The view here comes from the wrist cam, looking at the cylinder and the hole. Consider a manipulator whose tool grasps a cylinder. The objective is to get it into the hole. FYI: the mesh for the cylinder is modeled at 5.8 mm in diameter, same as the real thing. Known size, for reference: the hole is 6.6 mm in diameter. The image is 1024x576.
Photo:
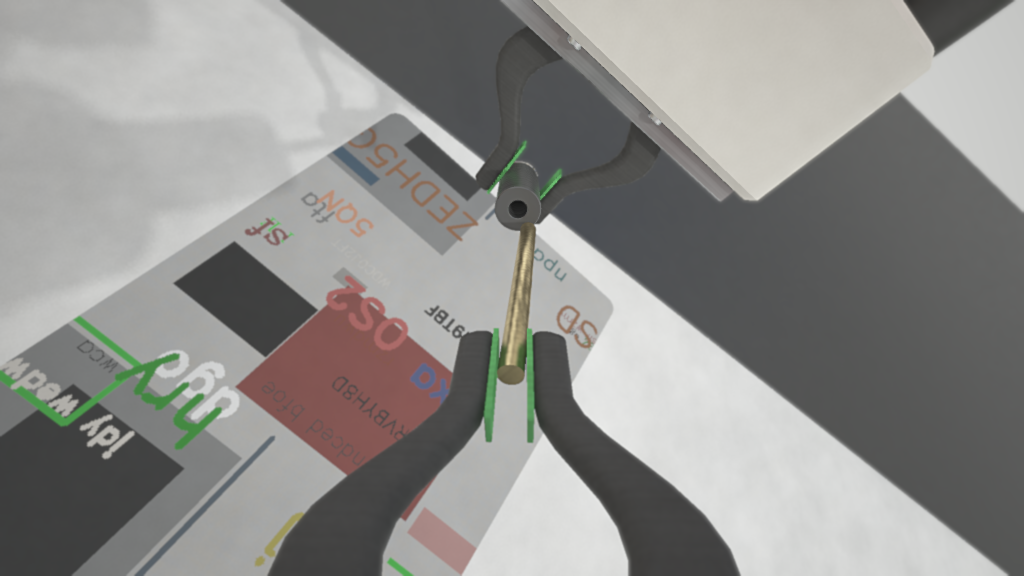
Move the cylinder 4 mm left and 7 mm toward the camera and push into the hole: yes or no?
No. Tilt the cylinder's rear end 3° right, pivoting on its leading end. Then make that move, and guide it straight in.

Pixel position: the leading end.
(528, 229)

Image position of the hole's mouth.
(517, 209)

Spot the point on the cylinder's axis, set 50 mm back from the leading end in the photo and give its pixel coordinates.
(518, 310)

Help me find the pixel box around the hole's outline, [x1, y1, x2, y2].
[508, 200, 527, 218]

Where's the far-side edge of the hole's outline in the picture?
(517, 218)

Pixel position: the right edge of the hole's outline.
(527, 209)

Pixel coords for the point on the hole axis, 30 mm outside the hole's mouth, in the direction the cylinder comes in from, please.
(516, 248)

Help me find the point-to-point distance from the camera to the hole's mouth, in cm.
14.0 cm

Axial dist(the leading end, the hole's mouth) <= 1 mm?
Yes

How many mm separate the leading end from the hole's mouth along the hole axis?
0 mm

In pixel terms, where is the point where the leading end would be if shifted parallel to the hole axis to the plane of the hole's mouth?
(528, 229)
